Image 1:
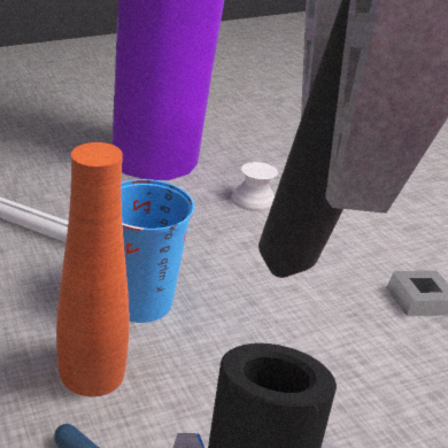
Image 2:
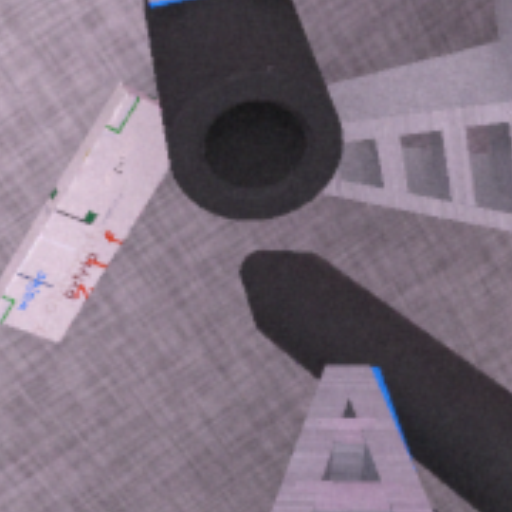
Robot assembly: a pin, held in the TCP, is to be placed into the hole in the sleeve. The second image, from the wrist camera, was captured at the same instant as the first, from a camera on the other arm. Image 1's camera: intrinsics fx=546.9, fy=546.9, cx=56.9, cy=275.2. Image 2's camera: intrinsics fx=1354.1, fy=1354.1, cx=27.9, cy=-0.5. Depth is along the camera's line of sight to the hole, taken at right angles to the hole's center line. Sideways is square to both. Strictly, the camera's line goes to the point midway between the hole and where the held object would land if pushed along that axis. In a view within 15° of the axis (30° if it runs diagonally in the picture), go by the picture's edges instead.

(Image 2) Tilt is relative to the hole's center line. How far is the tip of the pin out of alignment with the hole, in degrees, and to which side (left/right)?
30 degrees, left
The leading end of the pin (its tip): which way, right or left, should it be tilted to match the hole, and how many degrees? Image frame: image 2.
Right, 30°
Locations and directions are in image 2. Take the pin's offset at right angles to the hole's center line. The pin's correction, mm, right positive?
3.5 mm
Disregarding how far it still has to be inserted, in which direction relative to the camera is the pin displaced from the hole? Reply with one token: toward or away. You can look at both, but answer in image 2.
away
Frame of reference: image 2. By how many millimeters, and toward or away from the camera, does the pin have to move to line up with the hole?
1.4 mm toward the camera.
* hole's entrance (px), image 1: [277, 370]
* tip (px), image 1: [280, 269]
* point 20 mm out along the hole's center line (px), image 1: [295, 277]
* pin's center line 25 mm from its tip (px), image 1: [321, 171]
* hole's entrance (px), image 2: [256, 149]
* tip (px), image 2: [253, 266]
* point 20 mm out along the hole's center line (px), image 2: [283, 247]
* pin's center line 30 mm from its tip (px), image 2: [464, 428]
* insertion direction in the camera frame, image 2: [0.01, -0.43, 0.90]
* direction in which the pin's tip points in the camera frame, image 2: [-0.51, -0.33, 0.79]
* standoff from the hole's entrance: 20.1 mm
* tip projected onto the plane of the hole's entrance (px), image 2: [229, 166]
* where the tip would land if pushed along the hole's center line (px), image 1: [263, 360]
